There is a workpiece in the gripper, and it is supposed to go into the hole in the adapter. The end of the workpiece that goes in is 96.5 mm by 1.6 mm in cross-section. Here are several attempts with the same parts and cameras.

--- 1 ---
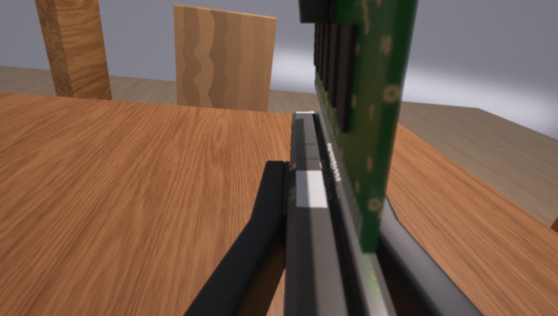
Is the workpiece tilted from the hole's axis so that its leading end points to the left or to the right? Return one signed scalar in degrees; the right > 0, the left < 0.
0
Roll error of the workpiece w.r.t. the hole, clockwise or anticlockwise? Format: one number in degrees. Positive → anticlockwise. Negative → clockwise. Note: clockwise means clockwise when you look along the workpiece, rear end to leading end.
0
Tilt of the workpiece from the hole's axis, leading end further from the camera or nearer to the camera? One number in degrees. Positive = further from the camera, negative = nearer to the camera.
0

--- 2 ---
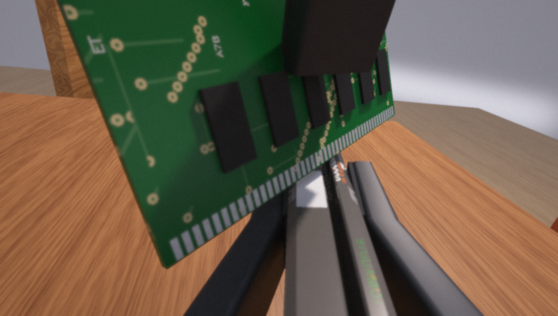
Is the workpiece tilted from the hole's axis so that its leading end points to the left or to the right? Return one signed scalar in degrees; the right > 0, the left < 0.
13
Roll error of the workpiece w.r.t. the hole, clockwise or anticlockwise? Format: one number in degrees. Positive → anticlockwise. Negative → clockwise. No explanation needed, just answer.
-37
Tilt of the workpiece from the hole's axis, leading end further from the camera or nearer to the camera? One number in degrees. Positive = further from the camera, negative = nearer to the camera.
-7

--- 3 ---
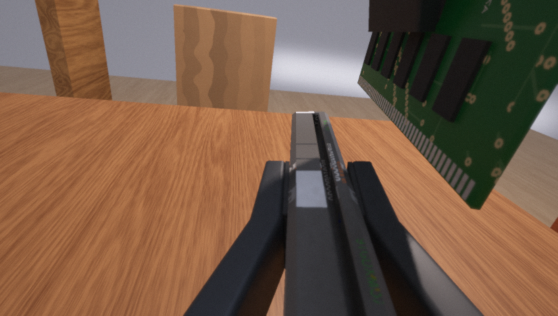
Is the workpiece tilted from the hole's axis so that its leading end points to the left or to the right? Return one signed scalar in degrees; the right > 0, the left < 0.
-11
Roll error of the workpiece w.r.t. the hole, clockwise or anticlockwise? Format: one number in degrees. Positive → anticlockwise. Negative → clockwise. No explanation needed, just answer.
0
